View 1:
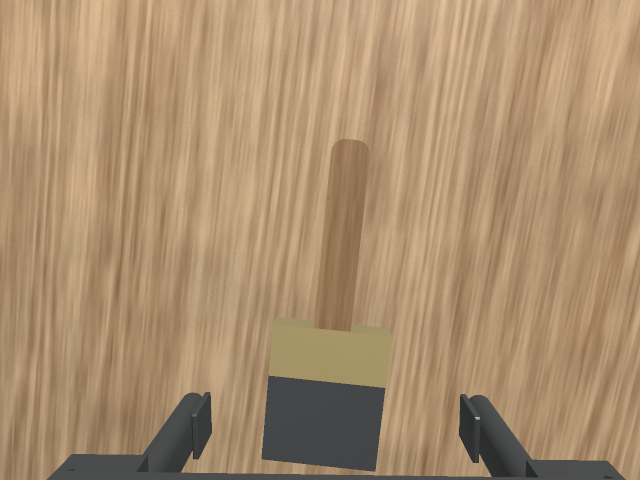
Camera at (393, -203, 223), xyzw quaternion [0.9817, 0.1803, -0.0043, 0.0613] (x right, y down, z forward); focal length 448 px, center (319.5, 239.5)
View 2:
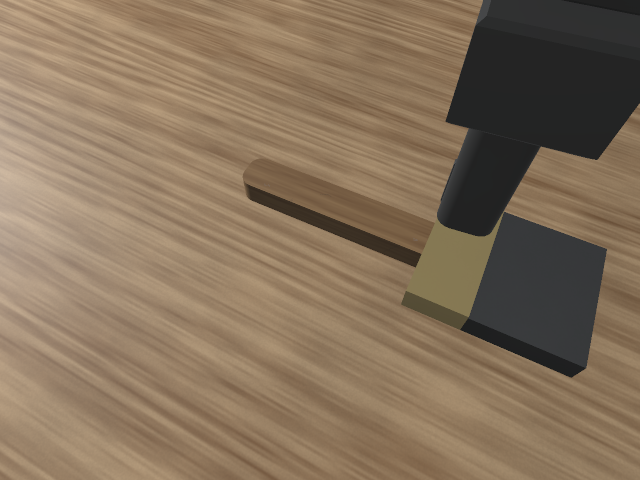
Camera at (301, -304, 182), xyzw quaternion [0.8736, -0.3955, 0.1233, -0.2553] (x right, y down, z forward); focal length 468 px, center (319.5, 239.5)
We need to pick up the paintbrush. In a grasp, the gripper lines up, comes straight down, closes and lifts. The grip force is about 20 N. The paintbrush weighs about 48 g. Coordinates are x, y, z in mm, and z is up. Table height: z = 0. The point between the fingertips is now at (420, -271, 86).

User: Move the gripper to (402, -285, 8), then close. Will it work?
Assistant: No
